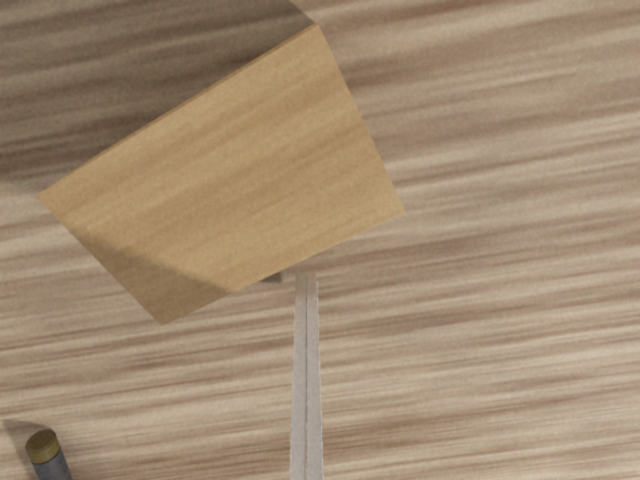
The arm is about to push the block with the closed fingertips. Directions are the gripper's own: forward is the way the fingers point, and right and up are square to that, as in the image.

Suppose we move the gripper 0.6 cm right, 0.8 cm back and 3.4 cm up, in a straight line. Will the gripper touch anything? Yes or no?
Yes

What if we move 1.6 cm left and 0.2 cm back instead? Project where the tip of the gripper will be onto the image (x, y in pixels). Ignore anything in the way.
[257, 298]

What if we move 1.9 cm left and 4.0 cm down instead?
[258, 365]
